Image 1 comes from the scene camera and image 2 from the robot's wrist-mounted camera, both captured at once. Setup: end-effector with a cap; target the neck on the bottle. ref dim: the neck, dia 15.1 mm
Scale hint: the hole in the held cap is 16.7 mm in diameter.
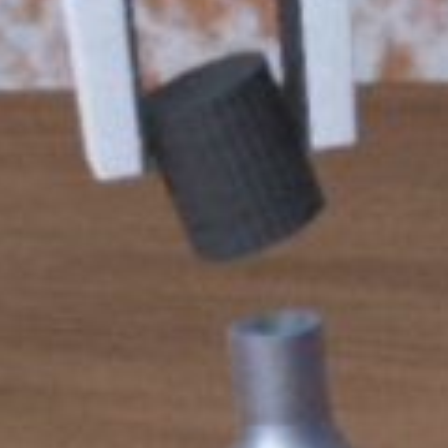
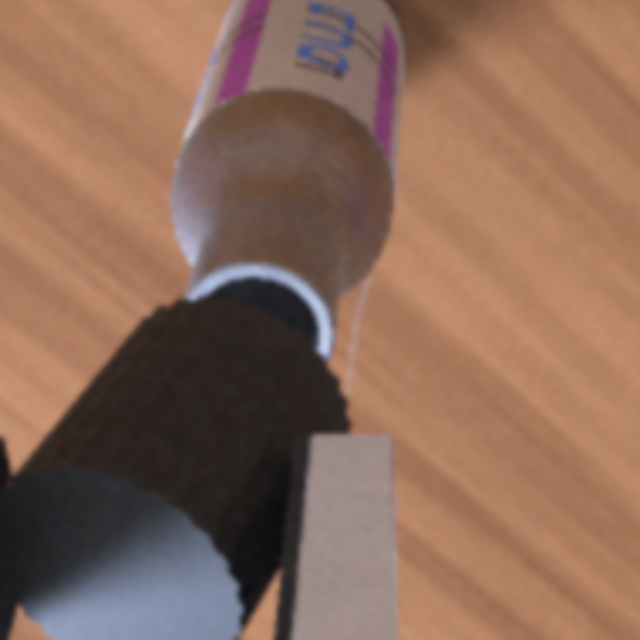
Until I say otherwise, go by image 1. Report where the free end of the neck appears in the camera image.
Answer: (273, 323)

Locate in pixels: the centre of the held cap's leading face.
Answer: (260, 226)

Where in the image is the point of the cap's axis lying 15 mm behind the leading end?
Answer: (222, 140)

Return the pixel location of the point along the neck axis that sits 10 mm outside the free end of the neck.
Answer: (266, 260)

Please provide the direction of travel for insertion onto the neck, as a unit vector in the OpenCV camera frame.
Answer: [0.13, 0.94, 0.33]

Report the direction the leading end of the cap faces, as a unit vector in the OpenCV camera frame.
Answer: [0.41, 0.82, 0.40]

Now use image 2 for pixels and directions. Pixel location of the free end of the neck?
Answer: (256, 333)

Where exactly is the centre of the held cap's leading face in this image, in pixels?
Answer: (236, 400)

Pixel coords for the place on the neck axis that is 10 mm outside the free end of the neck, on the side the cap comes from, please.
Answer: (246, 387)

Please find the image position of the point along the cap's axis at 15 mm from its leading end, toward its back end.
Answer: (164, 503)

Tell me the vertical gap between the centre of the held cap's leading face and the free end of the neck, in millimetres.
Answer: 15.1

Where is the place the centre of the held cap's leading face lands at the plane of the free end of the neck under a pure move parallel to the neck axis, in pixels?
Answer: (253, 317)

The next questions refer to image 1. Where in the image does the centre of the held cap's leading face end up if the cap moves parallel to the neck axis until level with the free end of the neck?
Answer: (270, 320)

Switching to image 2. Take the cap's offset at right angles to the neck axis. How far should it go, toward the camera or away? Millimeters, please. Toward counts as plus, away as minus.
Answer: -1.6 mm

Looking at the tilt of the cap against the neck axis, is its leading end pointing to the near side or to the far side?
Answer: Near side

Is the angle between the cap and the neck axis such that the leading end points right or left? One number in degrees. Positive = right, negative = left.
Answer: +16

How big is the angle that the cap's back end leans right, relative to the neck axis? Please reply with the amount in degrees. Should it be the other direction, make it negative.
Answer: -16
